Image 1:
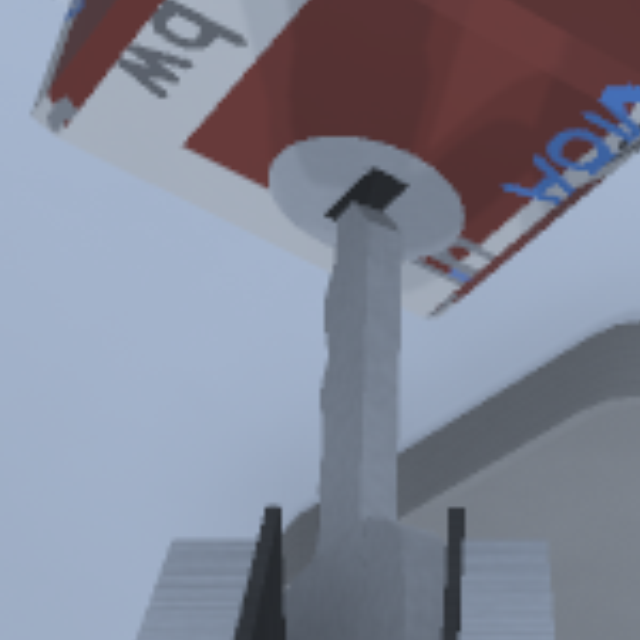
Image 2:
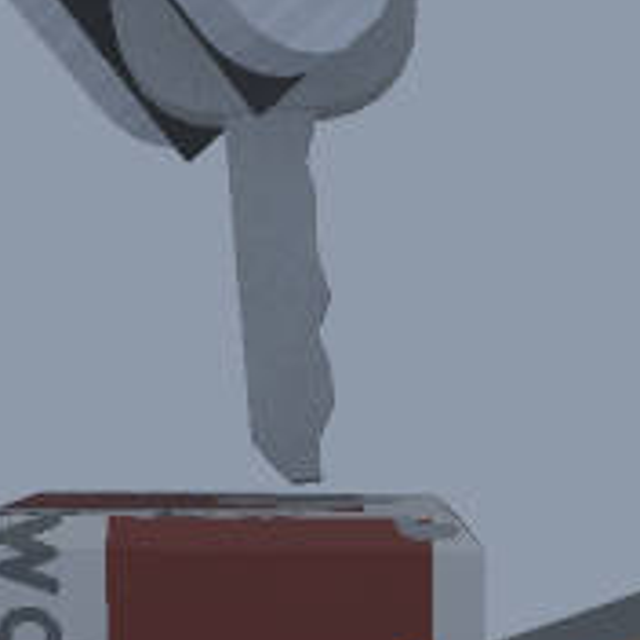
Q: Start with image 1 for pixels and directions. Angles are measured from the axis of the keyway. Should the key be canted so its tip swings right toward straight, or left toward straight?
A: Right
